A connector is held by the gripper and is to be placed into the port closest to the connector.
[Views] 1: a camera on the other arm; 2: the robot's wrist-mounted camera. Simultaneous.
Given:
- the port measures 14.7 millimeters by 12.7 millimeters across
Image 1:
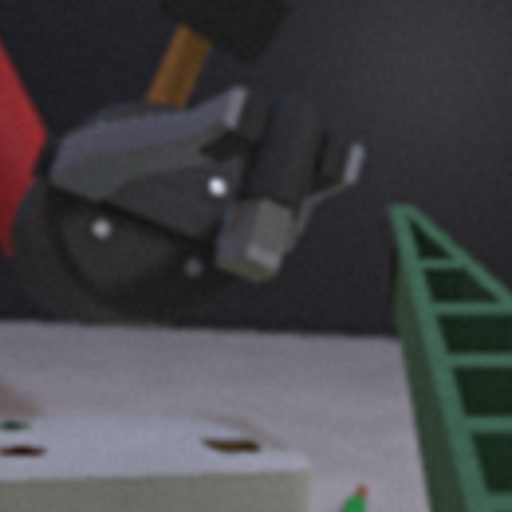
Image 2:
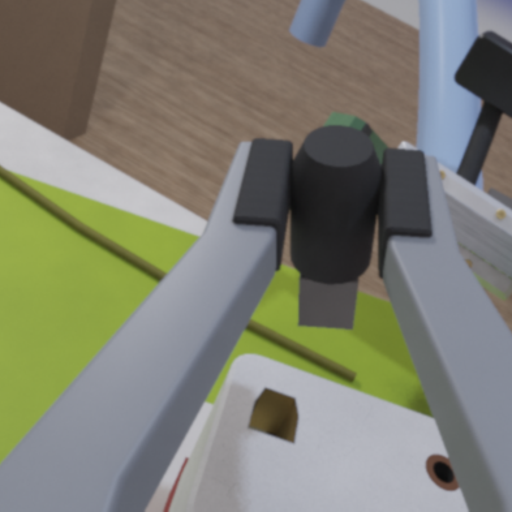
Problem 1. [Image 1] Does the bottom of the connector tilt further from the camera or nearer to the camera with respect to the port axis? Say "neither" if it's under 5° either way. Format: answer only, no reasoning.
nearer

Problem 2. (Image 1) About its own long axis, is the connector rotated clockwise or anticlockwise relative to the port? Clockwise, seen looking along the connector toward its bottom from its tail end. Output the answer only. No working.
anticlockwise

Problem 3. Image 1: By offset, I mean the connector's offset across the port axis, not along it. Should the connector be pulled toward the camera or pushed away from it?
pulled

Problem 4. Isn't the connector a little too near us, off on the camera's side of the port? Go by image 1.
No

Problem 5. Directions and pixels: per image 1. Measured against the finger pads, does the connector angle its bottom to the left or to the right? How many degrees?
0°

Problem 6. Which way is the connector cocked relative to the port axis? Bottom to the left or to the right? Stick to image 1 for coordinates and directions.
left

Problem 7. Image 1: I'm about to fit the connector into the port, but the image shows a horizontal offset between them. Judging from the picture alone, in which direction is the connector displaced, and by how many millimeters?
Right, 1.3 mm.

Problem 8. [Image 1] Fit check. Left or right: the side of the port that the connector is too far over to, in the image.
Right
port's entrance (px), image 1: (233, 446)
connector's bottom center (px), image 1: (248, 269)
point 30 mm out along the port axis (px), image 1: (240, 323)
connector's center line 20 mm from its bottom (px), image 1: (270, 196)
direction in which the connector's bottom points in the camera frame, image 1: [-0.27, 0.92, -0.30]
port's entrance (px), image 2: (275, 413)
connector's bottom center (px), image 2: (327, 303)
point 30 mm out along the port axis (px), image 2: (317, 336)
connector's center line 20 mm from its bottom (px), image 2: (331, 243)
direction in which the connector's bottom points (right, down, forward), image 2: [-0.07, 0.74, 0.67]
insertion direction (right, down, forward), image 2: [-0.39, 0.79, 0.46]
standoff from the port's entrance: 43.2 mm
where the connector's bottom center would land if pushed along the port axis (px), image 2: (265, 419)
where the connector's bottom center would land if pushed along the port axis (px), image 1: (239, 443)

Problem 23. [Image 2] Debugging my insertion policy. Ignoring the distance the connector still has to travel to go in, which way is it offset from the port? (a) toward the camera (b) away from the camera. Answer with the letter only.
a

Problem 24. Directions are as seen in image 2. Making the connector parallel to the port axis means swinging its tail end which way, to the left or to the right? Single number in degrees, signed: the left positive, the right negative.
-15
